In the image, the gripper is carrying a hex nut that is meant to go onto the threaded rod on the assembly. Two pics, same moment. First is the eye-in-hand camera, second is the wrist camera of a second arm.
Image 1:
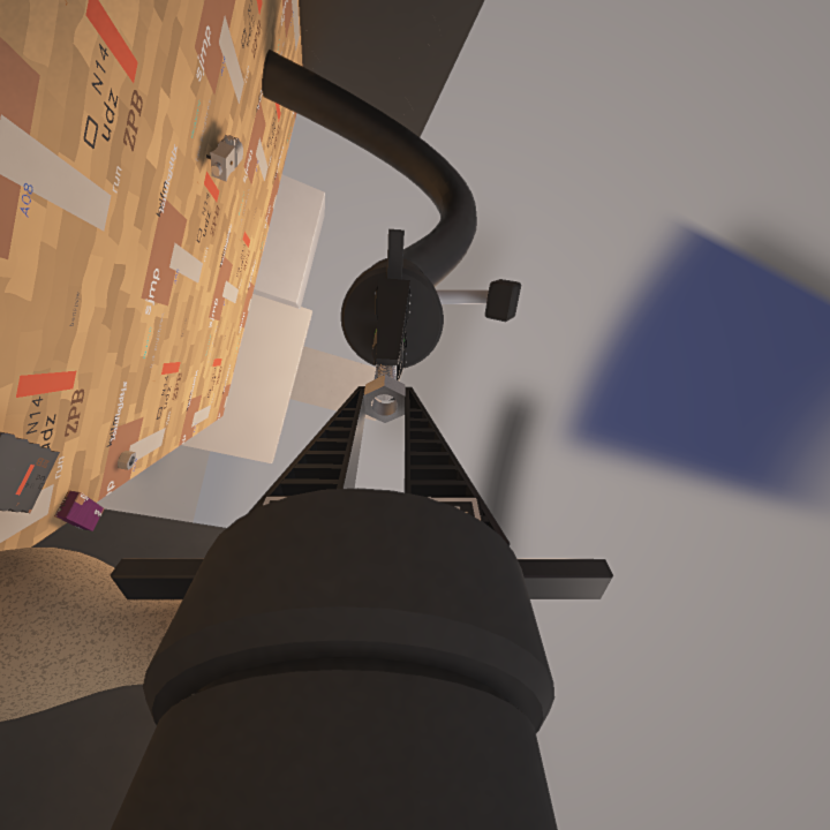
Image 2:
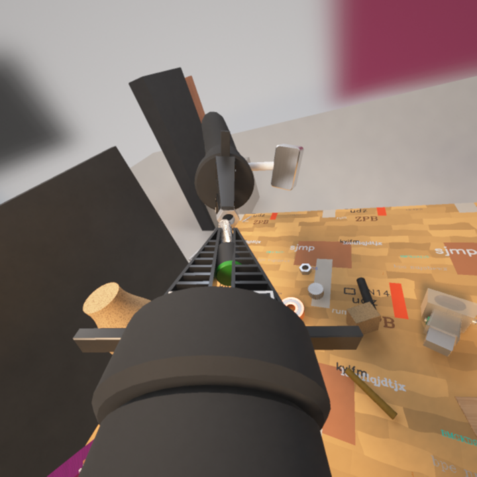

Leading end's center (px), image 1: [385, 393]
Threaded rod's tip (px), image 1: [383, 392]
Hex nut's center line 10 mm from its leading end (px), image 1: [384, 405]
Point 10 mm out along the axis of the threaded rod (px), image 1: [382, 402]
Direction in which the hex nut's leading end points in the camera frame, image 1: [-0.01, -0.62, 0.78]
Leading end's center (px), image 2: [228, 219]
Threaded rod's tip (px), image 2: [224, 224]
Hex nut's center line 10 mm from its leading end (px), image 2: [227, 215]
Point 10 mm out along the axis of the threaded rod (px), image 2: [224, 219]
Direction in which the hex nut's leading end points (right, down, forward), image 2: [0.15, 0.54, -0.83]
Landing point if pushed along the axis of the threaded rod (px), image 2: [229, 223]
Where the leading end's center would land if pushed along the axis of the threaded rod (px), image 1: [386, 385]
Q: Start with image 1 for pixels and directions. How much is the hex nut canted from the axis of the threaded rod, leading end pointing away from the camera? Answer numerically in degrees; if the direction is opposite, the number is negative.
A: -2.3
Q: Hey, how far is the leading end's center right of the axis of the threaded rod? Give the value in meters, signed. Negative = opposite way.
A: 0.001
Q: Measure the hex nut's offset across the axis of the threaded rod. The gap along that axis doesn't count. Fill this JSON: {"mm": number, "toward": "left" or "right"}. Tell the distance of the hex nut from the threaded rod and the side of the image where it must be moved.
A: {"mm": 1, "toward": "left"}
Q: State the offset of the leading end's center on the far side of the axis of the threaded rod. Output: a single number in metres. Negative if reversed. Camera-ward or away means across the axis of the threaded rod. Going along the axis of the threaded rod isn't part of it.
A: -0.004
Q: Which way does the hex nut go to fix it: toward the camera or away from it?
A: Away from the camera, 4 mm.
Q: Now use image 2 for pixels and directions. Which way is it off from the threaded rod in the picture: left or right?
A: Right
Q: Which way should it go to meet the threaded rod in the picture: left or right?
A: Left
